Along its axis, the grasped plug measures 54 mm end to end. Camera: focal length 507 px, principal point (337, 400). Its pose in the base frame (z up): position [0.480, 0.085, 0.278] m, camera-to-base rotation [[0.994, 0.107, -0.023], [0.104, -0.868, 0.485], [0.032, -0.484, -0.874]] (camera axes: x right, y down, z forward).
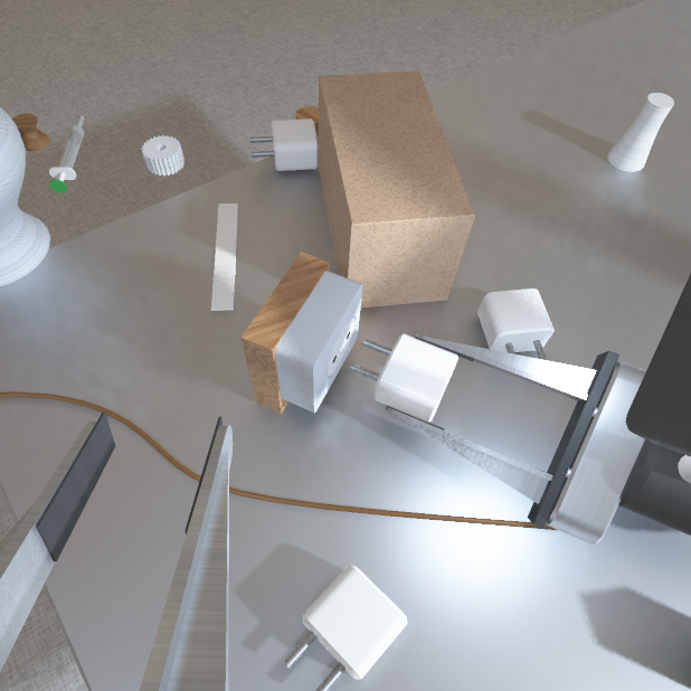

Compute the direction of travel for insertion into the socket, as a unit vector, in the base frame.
[-0.94, 0.33, 0.00]

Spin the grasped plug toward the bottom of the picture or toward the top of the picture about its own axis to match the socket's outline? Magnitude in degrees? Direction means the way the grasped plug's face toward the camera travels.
0 deg

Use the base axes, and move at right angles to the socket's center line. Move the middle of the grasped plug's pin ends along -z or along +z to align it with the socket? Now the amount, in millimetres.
0 mm

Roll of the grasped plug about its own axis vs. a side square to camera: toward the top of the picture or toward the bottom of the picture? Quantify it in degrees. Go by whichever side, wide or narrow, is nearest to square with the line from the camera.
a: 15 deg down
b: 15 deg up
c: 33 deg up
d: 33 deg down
c

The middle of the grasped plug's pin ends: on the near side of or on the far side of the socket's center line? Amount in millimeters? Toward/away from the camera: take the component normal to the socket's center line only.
Can't tell exactly from this view: somewhere between 10 mm to the near side and 3 mm to the far side. A closer look or another angle would help.

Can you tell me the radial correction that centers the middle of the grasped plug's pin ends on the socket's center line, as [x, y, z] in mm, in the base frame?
[0.0, 0.1, 0.1]

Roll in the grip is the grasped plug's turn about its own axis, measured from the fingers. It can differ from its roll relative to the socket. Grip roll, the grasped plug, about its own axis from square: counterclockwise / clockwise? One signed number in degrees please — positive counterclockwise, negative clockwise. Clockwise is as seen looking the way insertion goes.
-30
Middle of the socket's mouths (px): (341, 347)
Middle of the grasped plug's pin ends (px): (357, 353)
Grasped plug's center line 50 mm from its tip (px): (439, 387)
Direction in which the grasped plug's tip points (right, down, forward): [-0.90, -0.39, 0.18]
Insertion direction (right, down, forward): [-0.90, -0.39, 0.18]
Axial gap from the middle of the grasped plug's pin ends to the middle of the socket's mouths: 10 mm
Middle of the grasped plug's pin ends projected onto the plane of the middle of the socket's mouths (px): (341, 347)
